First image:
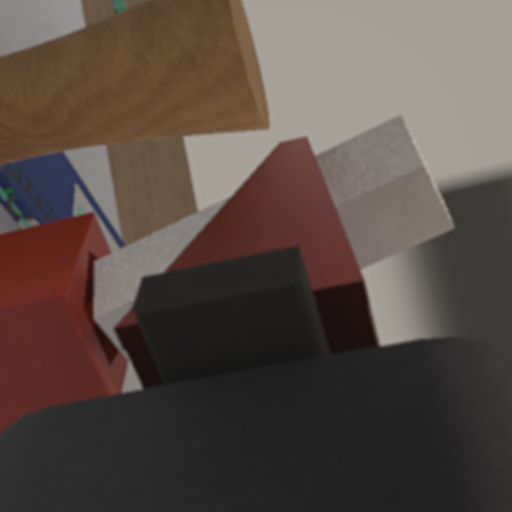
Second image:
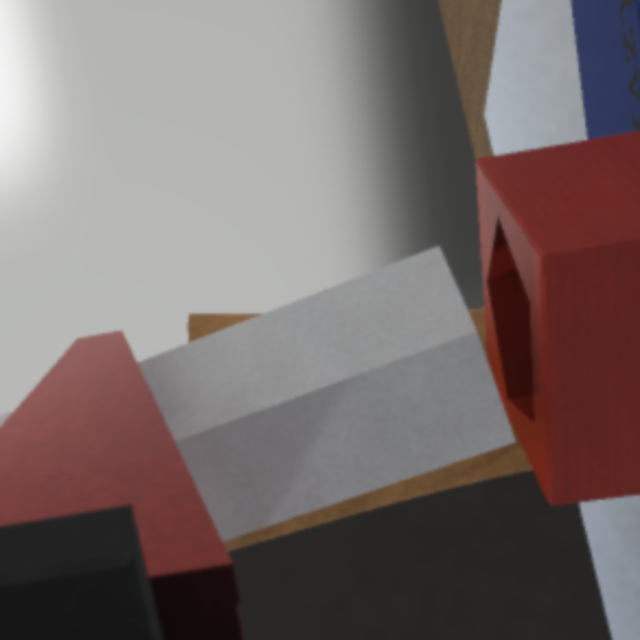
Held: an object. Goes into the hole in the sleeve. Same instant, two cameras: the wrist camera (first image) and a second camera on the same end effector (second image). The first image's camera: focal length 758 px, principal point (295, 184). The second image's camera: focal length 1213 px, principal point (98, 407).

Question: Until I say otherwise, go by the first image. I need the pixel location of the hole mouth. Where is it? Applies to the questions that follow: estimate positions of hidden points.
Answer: (106, 307)
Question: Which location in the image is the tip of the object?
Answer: (123, 313)
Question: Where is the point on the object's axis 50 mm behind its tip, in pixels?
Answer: (324, 220)
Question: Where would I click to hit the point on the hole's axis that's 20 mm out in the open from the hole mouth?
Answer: (190, 287)
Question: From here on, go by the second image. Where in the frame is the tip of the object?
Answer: (476, 346)
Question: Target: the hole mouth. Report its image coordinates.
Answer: (510, 324)
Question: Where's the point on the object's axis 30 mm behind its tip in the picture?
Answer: (247, 430)
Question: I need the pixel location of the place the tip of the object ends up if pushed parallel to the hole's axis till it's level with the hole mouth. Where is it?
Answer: (518, 340)
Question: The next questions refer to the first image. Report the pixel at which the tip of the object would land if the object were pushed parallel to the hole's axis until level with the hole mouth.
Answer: (102, 318)
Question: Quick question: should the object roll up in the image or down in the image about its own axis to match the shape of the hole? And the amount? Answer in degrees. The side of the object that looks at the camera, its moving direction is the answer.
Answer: 0.0 degrees
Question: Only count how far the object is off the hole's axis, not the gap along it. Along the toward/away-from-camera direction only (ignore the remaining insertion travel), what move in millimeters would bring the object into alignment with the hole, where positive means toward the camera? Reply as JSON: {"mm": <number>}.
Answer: {"mm": -3.7}
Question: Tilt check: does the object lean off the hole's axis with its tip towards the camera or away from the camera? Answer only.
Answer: Away
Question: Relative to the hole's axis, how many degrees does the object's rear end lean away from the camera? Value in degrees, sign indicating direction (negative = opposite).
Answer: -7.7
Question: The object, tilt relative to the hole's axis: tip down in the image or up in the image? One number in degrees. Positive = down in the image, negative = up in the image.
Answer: 11.1
